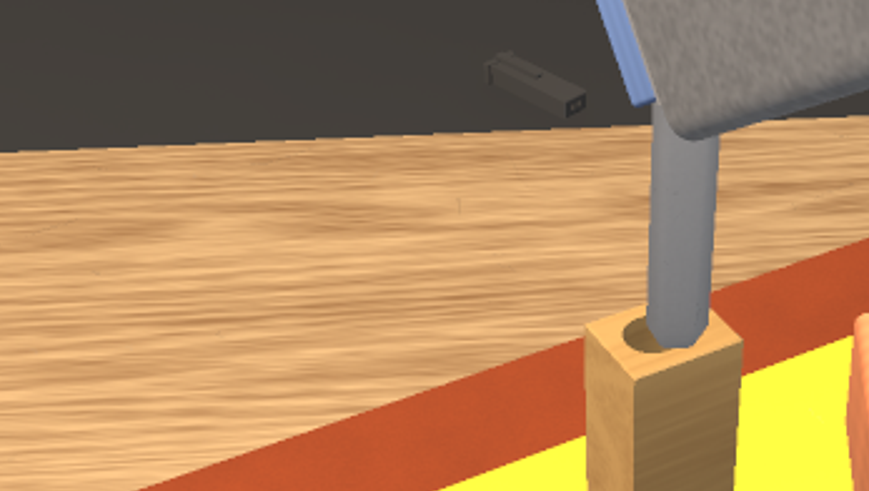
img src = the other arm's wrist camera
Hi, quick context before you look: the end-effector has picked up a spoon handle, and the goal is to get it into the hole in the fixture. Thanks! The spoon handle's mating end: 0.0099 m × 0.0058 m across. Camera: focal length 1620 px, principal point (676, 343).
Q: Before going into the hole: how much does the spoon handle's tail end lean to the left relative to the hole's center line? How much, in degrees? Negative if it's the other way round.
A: -1
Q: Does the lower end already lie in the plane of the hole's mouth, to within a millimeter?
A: Yes
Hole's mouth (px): (663, 330)
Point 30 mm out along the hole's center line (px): (667, 173)
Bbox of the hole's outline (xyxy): [622, 308, 704, 353]
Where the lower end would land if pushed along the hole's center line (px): (676, 344)
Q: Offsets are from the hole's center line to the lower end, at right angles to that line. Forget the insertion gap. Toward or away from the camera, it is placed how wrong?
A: Too much toward the camera
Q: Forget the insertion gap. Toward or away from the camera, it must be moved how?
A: Away from the camera
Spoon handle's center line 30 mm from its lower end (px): (683, 184)
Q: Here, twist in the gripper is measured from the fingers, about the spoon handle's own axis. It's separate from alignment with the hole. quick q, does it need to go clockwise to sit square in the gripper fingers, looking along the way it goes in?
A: no
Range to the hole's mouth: 26.2 cm
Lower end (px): (676, 341)
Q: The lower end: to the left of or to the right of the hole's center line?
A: Right
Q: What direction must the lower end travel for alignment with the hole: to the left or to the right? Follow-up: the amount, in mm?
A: Left, 2.1 mm
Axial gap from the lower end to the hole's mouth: 0.7 mm
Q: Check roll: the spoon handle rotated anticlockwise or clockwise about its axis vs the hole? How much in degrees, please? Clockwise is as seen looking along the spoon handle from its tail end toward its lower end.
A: Clockwise, 26°
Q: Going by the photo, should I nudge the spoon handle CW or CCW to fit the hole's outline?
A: Nudge it 26° CCW.
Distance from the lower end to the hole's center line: 4.2 mm
